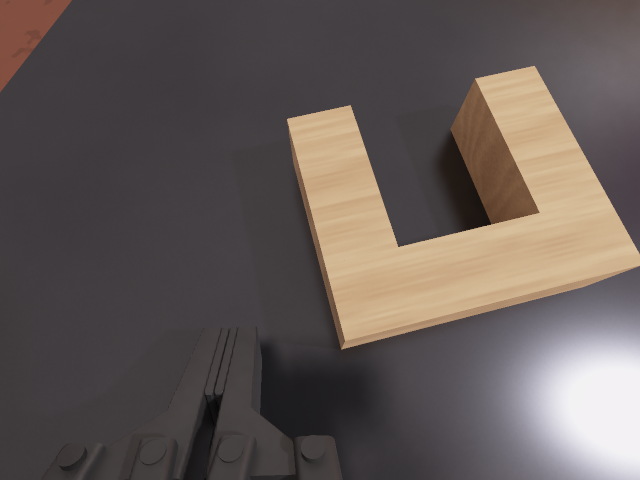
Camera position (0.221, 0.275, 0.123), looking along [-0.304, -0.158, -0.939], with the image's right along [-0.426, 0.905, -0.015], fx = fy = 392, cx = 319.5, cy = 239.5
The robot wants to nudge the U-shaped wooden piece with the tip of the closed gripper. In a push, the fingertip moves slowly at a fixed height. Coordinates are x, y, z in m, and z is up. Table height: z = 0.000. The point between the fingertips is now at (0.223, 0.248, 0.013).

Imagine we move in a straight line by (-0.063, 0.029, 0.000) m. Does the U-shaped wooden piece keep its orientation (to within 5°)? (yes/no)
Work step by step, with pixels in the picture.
The push goes from (233, 344) to (414, 194).
In the picture, it goes mostly right.
The center of mass is at (445, 221).
The push's line passes above the center of mass.
Pushing right, above the center of mass, turns it clockwise.
Answer: no
